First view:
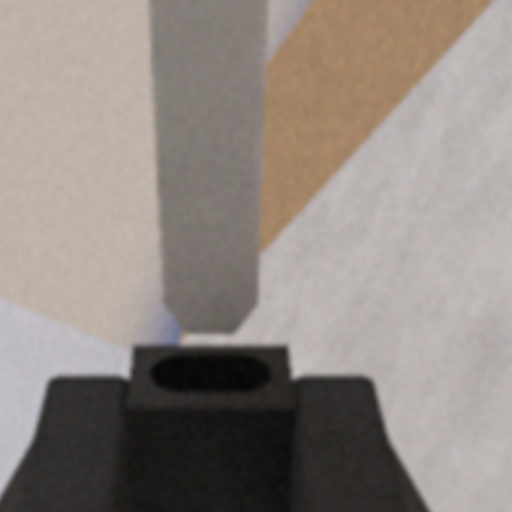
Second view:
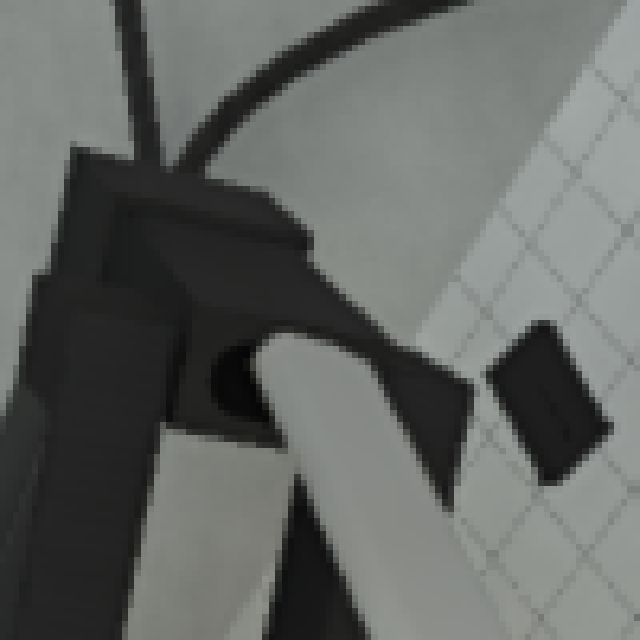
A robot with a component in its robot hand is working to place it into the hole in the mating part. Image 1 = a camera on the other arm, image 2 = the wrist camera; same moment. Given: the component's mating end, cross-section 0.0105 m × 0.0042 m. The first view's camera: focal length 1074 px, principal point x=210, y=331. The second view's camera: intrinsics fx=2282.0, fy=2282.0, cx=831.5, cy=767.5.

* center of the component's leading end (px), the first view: x=210, y=326
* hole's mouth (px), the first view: x=210, y=373
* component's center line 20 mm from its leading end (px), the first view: x=209, y=179
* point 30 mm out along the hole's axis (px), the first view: x=210, y=116
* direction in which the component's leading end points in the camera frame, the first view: [0.01, 0.73, 0.69]
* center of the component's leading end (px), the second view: x=305, y=351
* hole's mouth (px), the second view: x=285, y=388
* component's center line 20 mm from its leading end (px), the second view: x=355, y=457
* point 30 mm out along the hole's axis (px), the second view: x=377, y=498
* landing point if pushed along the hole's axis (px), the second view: x=296, y=341
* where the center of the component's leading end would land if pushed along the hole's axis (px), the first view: x=210, y=350
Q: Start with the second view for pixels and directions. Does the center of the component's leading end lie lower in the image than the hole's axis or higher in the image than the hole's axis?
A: higher
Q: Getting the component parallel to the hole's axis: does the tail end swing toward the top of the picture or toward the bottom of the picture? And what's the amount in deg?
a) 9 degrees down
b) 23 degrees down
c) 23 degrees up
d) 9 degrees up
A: d
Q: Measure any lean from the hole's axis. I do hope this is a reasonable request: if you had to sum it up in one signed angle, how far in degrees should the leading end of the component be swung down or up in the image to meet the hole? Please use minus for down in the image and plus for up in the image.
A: -9°
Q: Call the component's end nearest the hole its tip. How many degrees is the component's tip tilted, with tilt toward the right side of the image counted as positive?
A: 3°
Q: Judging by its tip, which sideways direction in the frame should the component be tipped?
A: Left
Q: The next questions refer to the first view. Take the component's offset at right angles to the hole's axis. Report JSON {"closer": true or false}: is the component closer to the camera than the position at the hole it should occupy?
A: {"closer": false}
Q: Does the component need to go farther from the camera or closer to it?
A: Closer to the camera, by 4 mm.
